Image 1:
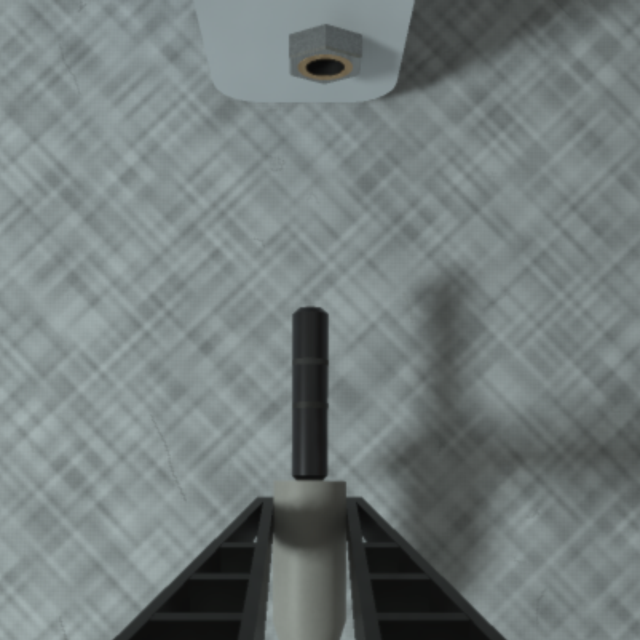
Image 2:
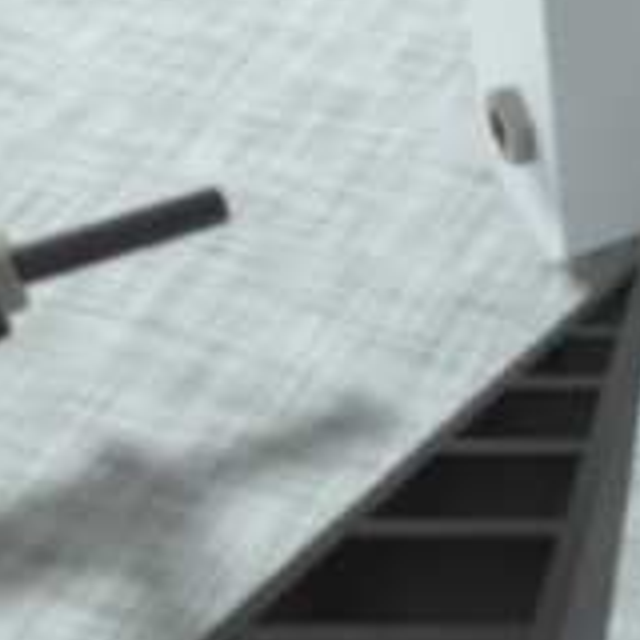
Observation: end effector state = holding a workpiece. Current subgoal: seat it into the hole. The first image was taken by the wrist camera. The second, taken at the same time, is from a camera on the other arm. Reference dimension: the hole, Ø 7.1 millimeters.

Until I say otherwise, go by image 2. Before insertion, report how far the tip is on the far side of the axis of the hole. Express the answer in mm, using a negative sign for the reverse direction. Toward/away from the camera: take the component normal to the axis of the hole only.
2

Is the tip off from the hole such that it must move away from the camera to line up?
No

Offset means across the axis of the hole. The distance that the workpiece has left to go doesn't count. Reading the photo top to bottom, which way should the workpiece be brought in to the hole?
Toward the bottom

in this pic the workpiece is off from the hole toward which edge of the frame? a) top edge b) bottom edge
a

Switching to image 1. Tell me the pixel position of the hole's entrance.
(325, 67)

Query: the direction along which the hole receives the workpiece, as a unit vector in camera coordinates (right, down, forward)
[0.00, -1.00, 0.05]

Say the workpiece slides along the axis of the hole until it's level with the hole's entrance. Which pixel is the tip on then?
(310, 67)

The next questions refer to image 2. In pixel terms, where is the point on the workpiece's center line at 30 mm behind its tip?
(15, 268)

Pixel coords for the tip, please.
(226, 203)

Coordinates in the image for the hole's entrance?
(498, 129)

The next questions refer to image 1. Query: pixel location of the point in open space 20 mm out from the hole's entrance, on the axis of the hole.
(325, 178)

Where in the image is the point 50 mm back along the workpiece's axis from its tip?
(309, 597)

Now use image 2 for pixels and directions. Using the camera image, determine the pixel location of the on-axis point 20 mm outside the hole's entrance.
(378, 166)

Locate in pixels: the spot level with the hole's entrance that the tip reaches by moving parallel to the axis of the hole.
(492, 121)

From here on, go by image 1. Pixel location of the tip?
(310, 309)
